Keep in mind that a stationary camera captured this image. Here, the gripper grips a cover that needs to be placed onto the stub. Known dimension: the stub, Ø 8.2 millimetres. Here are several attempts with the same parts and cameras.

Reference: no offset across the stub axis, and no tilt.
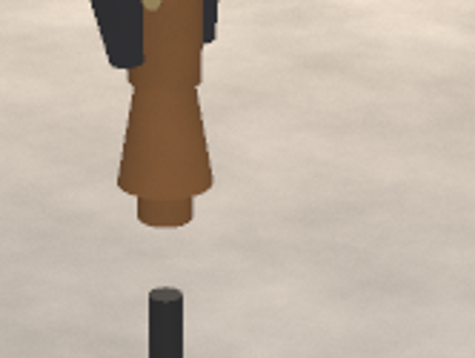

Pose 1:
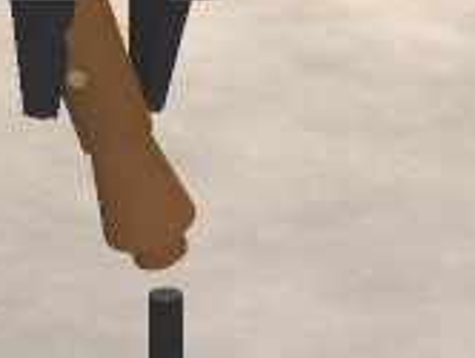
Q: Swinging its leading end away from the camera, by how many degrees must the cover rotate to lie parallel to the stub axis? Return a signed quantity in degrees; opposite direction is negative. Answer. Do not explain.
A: -10.5
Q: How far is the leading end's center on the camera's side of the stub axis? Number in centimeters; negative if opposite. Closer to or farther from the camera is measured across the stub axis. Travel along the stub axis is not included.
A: 0.4
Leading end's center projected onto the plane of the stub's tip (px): (161, 301)

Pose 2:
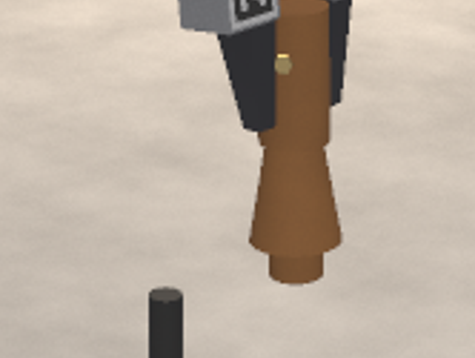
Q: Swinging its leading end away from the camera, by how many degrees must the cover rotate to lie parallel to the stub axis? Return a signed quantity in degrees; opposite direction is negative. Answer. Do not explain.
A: 2.4
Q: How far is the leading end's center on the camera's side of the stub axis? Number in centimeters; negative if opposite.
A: -1.0
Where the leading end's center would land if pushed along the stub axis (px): (296, 277)

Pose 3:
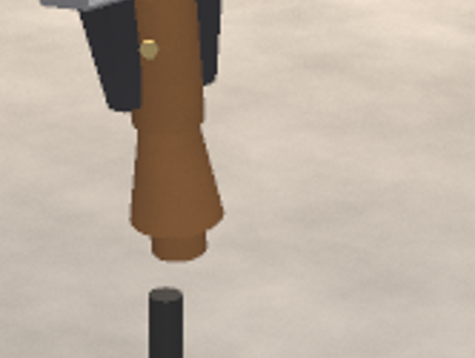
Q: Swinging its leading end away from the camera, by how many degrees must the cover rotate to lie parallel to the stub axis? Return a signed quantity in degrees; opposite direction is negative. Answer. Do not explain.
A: -4.1
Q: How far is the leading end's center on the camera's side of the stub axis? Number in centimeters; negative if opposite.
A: -0.4
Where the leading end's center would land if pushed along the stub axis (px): (179, 287)

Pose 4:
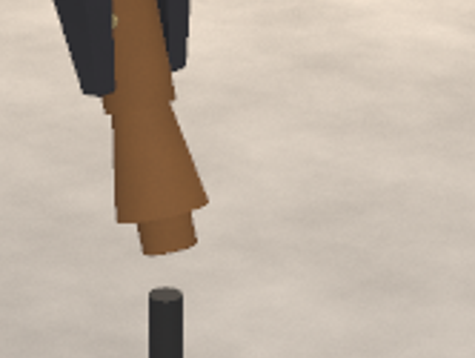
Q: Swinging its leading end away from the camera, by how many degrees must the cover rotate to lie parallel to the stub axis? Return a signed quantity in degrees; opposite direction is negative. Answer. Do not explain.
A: 14.5
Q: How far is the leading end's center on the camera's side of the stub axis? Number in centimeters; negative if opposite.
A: 0.1
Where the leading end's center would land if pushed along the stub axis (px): (170, 296)

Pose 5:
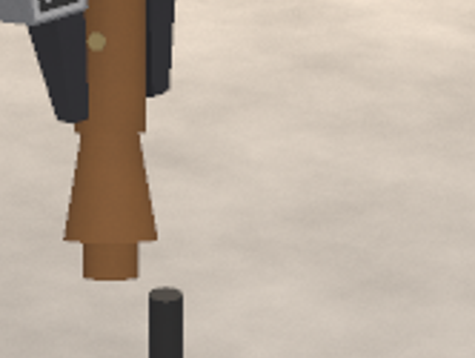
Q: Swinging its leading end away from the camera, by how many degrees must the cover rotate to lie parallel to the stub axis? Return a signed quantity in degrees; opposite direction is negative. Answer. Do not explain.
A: 19.8
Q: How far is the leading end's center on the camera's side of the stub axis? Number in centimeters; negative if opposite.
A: 0.0
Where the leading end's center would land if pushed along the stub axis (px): (111, 294)

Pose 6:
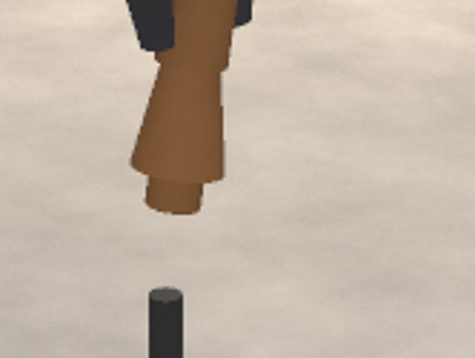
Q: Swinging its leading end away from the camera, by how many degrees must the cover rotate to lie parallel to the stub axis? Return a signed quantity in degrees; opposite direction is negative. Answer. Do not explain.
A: 7.0
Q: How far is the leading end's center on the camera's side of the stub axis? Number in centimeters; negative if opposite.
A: 0.1
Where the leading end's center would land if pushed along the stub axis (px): (172, 296)

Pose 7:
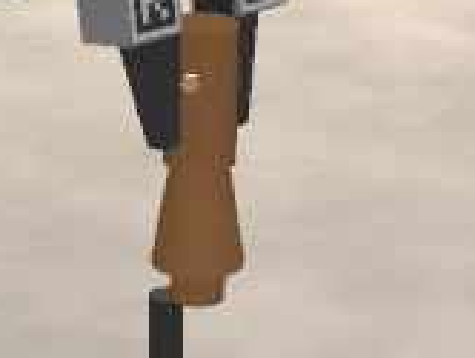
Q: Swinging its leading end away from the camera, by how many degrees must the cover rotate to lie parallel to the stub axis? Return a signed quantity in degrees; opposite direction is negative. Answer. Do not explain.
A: 2.5
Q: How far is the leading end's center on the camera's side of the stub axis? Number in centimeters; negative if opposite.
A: 0.4
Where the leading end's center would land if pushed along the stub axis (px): (197, 300)
